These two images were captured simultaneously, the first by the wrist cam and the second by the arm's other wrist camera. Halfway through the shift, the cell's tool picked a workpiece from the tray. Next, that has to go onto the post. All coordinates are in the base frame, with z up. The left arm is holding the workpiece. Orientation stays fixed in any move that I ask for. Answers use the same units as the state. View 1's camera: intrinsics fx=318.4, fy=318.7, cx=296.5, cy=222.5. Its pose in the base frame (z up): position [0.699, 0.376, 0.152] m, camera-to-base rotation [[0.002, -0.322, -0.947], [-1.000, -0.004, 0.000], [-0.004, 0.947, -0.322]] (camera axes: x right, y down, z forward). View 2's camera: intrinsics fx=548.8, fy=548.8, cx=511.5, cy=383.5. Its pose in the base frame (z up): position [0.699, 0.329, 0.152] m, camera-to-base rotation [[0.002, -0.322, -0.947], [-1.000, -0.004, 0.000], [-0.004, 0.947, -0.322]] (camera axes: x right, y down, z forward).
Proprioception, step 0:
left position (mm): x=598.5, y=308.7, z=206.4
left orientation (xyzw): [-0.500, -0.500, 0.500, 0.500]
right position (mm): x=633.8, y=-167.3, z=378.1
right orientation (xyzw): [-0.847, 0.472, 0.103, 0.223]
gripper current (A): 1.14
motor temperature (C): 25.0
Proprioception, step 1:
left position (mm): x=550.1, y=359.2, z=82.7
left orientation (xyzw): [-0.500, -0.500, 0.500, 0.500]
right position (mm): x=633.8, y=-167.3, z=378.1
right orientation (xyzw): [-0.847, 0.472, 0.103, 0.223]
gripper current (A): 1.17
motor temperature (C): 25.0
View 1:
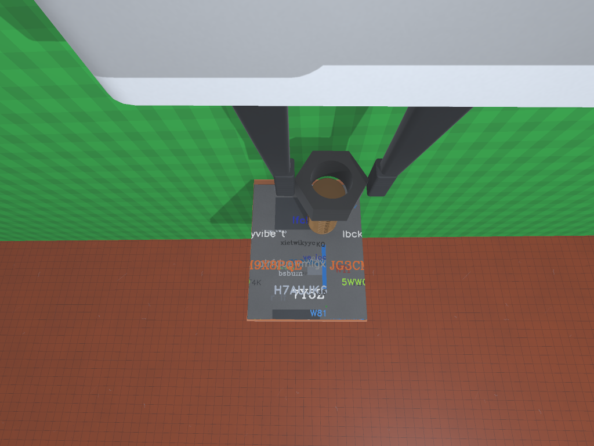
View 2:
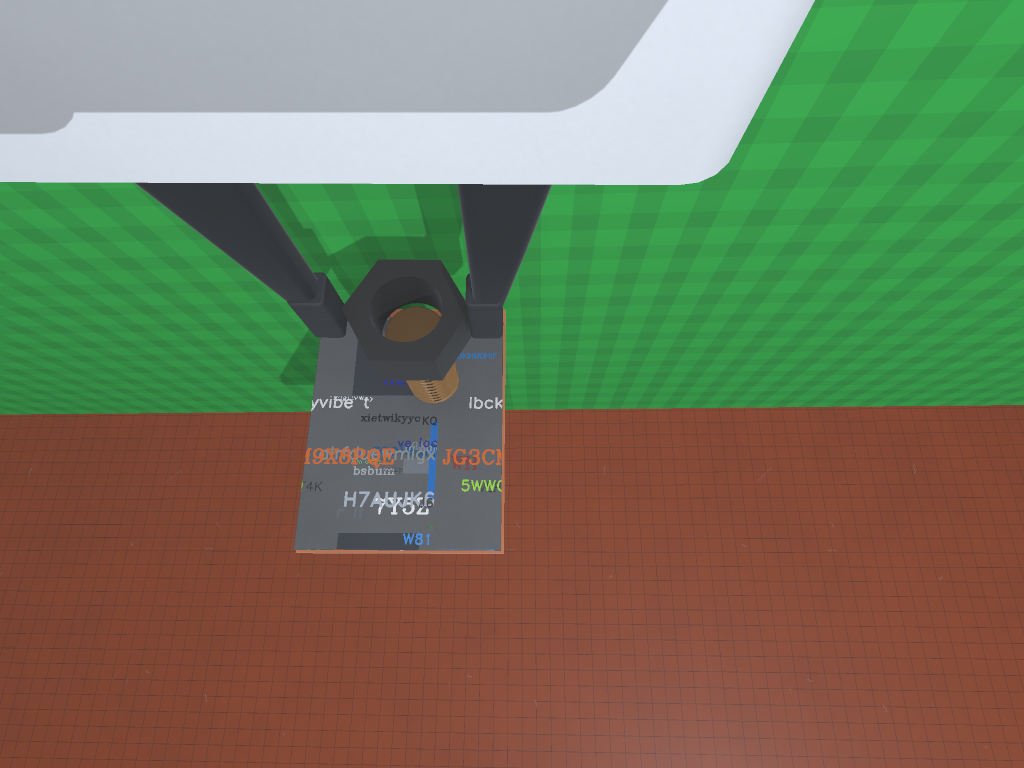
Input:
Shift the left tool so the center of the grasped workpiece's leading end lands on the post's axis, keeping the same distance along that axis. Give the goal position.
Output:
x=550.1, y=359.3, z=82.6

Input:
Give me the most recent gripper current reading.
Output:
1.17 A

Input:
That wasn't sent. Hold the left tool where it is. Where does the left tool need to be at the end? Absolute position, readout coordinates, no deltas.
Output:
x=550.1, y=359.2, z=82.7
